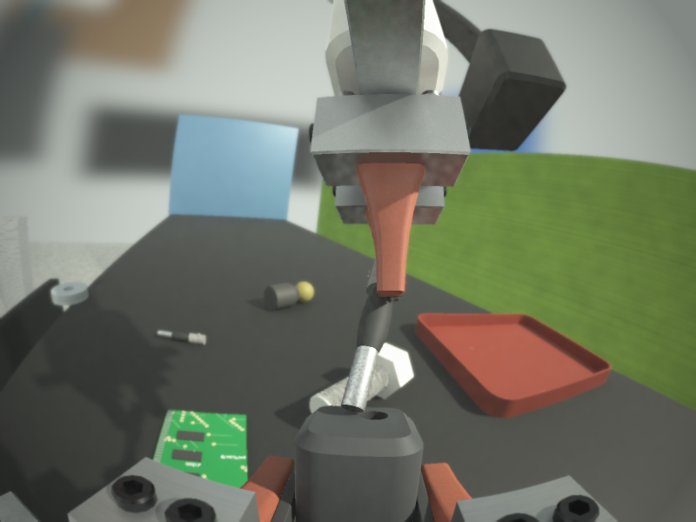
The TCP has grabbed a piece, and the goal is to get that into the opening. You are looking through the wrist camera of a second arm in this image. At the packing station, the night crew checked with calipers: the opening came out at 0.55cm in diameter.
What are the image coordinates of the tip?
[352, 408]
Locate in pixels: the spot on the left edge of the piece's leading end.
[340, 405]
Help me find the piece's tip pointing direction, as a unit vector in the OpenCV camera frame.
[-0.25, 0.69, -0.67]
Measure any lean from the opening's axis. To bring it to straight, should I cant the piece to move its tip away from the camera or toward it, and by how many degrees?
Tip away from the camera, 33°
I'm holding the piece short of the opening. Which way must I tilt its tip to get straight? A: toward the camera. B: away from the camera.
B
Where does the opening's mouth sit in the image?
[373, 415]
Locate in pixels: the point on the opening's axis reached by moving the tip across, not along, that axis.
[374, 408]
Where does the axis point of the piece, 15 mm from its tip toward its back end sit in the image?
[369, 344]
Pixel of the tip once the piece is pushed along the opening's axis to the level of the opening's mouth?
[352, 415]
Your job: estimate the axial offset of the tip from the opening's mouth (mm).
1.5
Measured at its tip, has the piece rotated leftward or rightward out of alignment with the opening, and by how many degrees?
Leftward, 11°
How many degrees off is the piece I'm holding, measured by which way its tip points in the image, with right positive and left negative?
-11°
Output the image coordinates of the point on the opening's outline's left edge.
[360, 414]
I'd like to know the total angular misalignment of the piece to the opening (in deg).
35
